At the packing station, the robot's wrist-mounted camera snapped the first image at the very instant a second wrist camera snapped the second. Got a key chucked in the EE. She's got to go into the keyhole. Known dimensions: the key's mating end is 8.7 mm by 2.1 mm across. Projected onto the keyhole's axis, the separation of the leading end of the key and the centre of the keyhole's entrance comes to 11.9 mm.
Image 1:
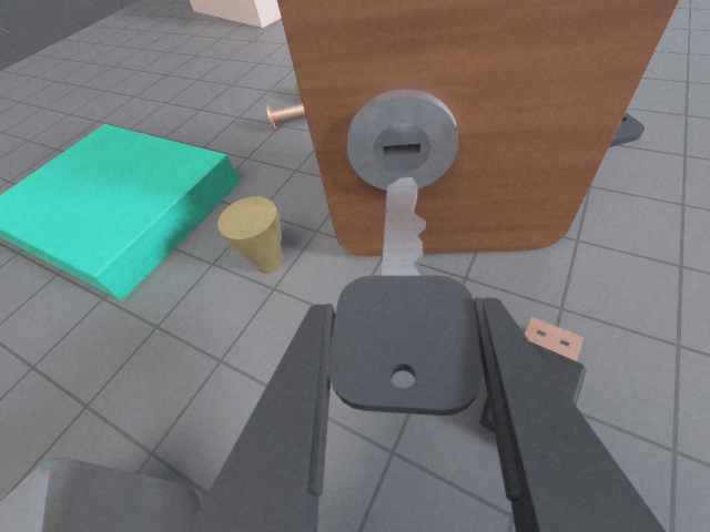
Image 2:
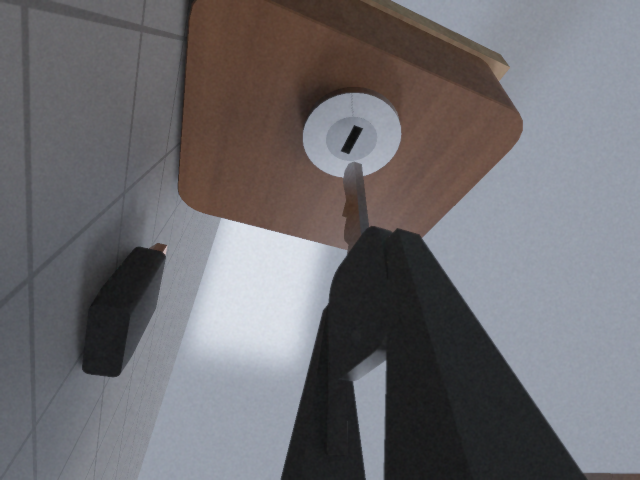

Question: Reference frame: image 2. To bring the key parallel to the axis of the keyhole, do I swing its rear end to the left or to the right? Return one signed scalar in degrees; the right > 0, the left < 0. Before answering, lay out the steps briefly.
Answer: Tip at (350, 168)
50 mm back along its center line: (364, 350)
If it were straight, that would be at (359, 354)
The difference has a component of 5.1 px to the right
At about 5.86 px/mm, that's 5.1 / 5.86 = 0.9 mm
Its rear end leans asin(0.9 / 50) = 1° that way, so its tip points to the left
So: -1
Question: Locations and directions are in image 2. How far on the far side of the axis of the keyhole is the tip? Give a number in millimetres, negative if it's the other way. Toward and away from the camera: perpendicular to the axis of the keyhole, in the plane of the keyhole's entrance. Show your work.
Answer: Image 2: tip at (350, 168), keyhole at (351, 140)
Image 1: tip at (406, 181), keyhole at (401, 149)
Let g be the gap along the axis, d the offset away from image 2's camera, and s the offset to the right in image 2
s ≈ -0.8 mm
In image 2 it looks 7.2 mm out along the axis: 0.57 g + 0.82 d + 0.01 s = 7.2
In image 1 it looks 7.2 mm out along the axis: 0.58 g - 0.38 d - 0.72 s = 7.2
Solving: g = 11.8 mm, d = 0.6 mm
So: 0.6
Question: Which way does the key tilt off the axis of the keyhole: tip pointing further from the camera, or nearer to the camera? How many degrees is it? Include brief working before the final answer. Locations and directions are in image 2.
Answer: If it were straight, the key would be seen about 39° from end-on
It's seen about 37° from end-on
Its rear end leans 39 - 37 = 2° nearer to the camera, so its tip points further from the camera
So: further, 2 deg
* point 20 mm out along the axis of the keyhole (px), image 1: (403, 203)
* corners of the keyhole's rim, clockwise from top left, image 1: (382, 146), (420, 143), (420, 153), (383, 155)
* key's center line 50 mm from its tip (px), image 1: (402, 391)
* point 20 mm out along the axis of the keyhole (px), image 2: (354, 187)
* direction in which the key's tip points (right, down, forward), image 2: [0.01, -0.76, 0.65]
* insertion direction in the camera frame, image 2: [0.02, -0.78, 0.63]
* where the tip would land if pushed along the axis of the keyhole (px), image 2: (348, 142)
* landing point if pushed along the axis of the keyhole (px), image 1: (405, 150)
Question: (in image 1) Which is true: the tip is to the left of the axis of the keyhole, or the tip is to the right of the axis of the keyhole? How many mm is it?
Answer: right, 0.9 mm
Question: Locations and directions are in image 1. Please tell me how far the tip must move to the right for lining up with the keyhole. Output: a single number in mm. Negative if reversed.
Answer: -0.9
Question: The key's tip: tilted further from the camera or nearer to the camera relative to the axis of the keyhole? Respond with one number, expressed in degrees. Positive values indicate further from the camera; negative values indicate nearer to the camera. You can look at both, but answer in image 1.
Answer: 0
